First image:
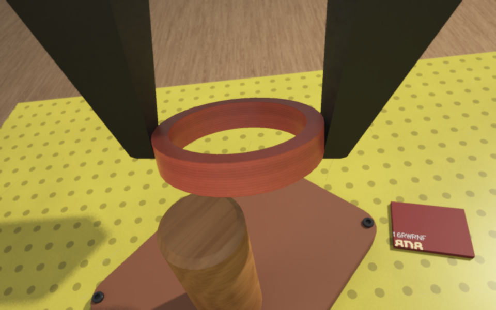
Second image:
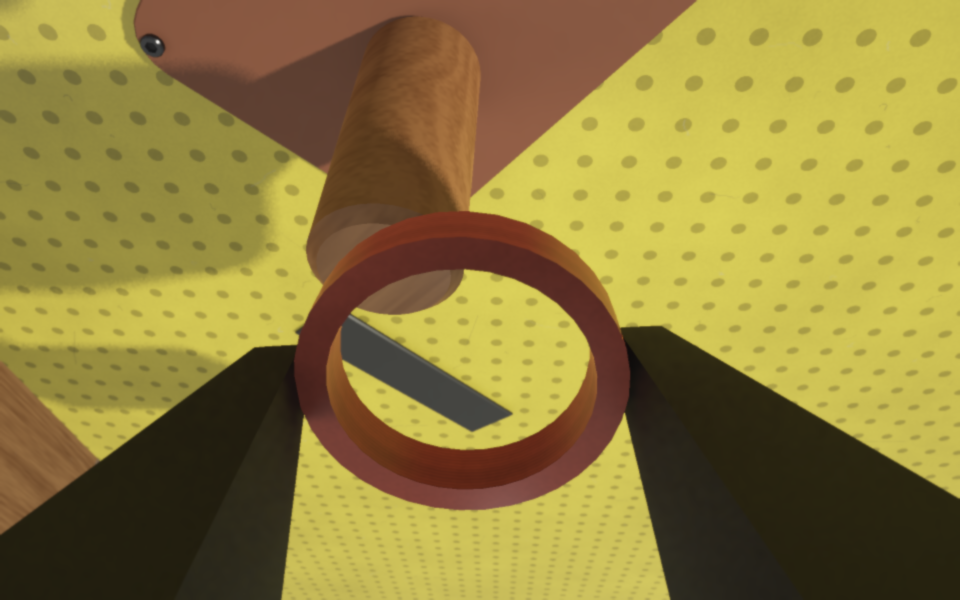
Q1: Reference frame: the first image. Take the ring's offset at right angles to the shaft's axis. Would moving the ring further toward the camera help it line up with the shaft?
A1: Yes
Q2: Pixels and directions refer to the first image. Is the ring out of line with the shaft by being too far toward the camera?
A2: No
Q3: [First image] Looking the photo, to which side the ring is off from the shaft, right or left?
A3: Right
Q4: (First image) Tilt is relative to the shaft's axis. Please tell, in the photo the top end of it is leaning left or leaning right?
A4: right
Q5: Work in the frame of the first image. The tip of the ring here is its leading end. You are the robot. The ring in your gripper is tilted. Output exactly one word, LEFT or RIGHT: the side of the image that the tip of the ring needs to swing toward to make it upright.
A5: RIGHT
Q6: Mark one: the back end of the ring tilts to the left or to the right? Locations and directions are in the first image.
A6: right
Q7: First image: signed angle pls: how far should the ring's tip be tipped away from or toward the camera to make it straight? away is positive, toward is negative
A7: +19.6°
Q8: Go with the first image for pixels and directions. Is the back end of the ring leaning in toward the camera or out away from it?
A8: away
